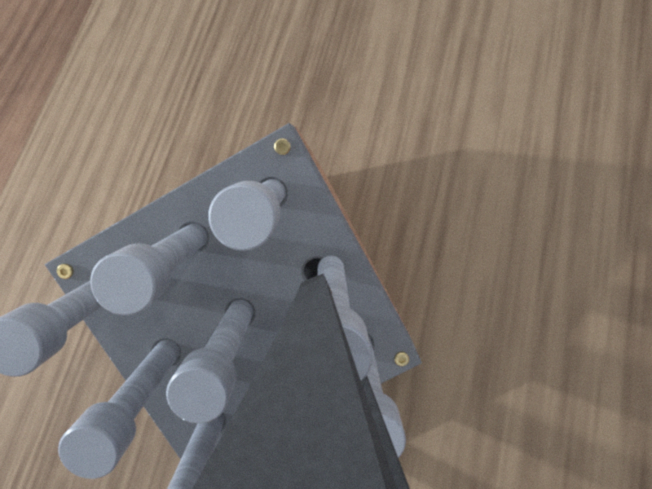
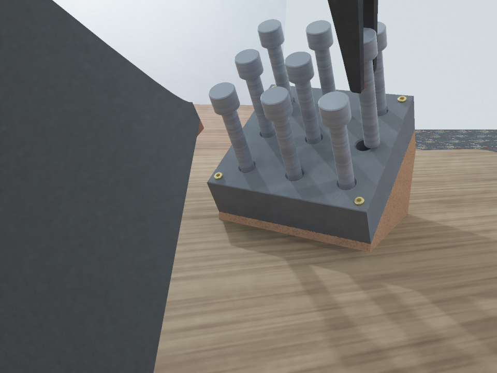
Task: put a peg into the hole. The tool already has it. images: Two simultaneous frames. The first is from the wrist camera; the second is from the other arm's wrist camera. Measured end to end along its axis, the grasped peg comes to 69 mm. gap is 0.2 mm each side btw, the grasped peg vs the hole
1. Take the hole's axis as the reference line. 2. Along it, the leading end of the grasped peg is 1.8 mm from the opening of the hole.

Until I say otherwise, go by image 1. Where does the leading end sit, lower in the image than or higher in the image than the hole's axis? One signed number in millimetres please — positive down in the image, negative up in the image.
-1.9

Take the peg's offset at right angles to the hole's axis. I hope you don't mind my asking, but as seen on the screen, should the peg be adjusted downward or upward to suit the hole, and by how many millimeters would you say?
Downward, 1.9 mm

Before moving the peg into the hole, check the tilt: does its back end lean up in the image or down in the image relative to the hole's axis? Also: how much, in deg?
0°

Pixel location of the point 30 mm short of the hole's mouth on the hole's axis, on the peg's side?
(314, 299)

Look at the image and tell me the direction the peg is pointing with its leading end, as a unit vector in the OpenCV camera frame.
[0.00, -0.20, 0.98]

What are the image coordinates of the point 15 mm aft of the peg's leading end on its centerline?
(331, 279)

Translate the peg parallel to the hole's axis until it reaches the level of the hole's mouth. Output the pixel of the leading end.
(330, 266)

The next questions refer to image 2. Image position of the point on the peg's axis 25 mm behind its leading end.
(368, 109)

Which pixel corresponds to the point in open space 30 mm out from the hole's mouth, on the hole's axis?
(358, 102)

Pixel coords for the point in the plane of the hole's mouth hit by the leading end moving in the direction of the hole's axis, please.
(372, 146)

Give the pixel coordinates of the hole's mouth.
(363, 144)

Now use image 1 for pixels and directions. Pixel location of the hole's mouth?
(316, 271)

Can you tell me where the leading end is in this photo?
(330, 267)

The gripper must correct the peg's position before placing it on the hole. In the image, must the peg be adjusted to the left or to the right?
To the left

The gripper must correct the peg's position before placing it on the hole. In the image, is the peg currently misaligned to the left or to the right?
To the right

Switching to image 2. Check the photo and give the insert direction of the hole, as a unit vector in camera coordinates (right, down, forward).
[0.24, 0.68, 0.69]

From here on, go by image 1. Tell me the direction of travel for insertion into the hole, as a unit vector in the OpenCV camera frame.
[0.00, -0.20, 0.98]

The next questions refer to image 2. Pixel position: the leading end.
(372, 144)
